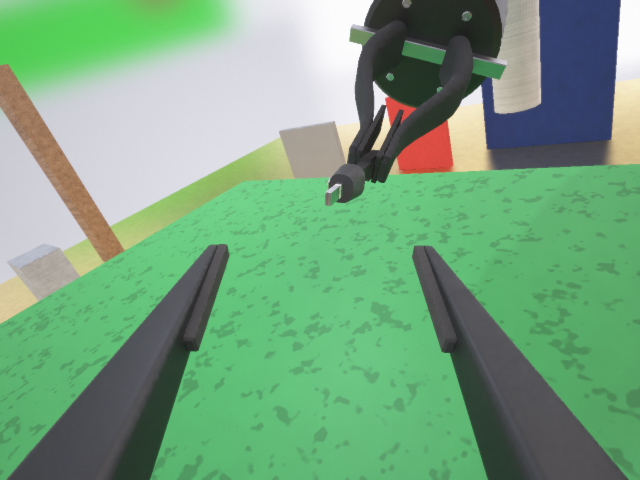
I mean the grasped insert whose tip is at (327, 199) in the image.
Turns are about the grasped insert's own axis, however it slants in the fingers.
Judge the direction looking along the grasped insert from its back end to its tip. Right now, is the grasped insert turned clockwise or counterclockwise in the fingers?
Clockwise
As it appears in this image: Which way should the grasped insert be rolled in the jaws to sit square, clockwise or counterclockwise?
Clockwise
